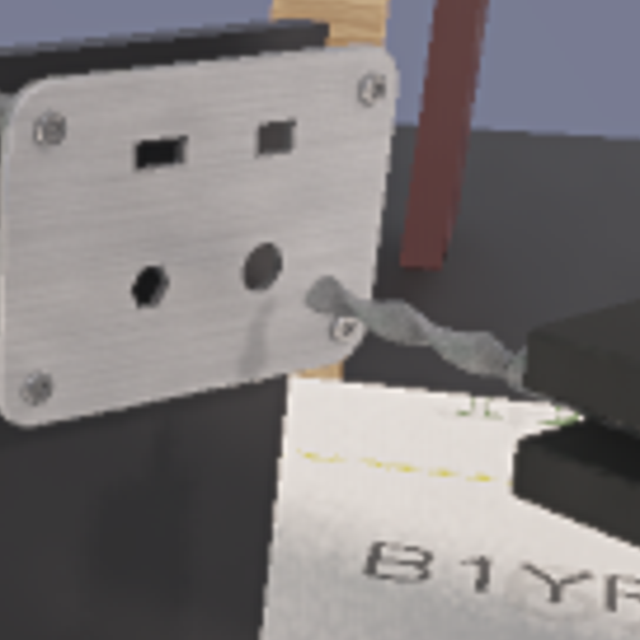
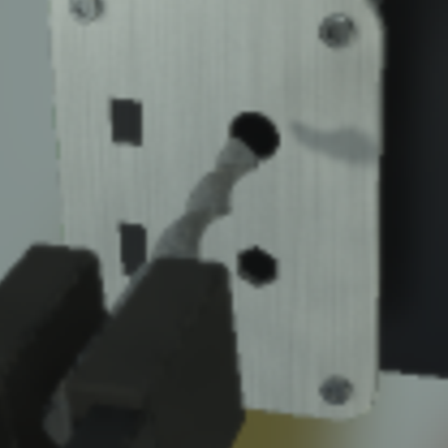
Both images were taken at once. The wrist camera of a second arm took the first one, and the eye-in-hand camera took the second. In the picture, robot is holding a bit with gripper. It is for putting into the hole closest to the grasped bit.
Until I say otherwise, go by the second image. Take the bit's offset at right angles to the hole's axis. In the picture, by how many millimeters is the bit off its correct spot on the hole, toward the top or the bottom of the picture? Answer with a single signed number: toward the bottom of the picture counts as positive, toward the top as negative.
-1.4 mm
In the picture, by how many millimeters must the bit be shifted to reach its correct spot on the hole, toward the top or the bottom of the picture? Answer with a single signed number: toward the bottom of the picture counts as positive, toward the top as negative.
+1.4 mm
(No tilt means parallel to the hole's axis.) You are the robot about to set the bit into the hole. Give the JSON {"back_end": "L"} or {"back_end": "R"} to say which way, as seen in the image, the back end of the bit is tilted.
{"back_end": "R"}
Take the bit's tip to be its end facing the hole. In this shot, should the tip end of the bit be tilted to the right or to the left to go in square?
It should be tilted to the right.
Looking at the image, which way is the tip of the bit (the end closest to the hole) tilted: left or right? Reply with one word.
left
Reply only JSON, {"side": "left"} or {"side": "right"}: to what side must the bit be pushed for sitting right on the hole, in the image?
{"side": "left"}
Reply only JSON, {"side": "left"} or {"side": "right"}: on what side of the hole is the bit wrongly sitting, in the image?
{"side": "right"}
